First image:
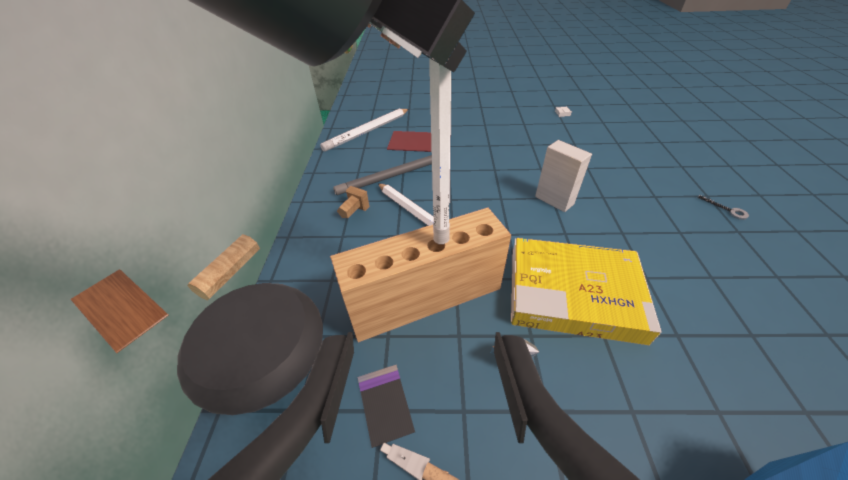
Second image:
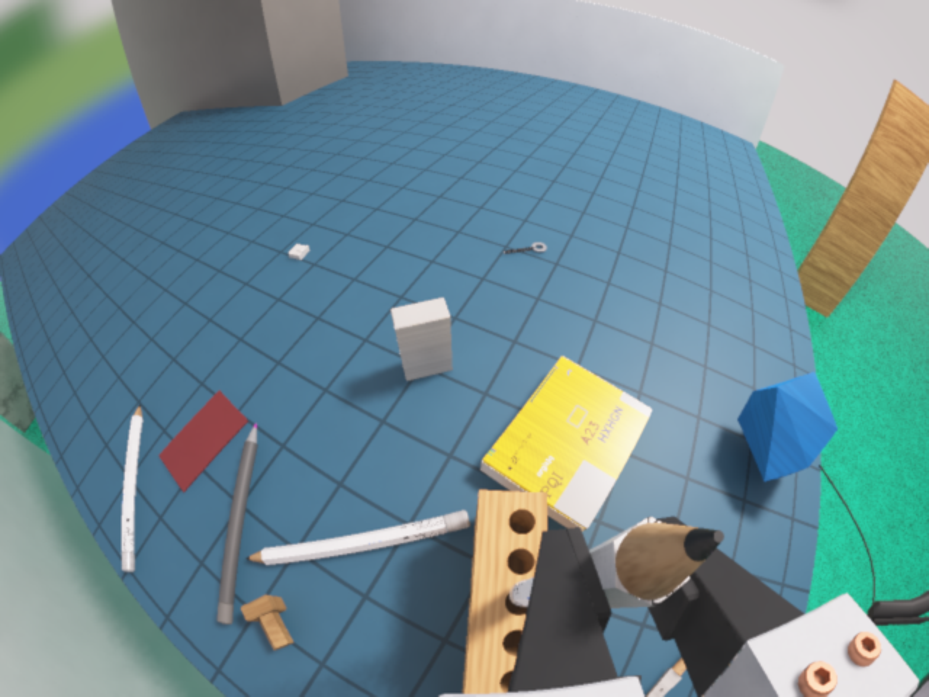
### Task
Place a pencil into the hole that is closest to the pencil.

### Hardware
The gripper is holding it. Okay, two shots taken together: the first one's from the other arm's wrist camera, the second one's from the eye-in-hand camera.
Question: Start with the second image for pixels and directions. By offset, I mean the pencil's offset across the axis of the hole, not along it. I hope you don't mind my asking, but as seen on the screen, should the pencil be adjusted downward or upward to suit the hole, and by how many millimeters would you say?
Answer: Downward, 4 mm
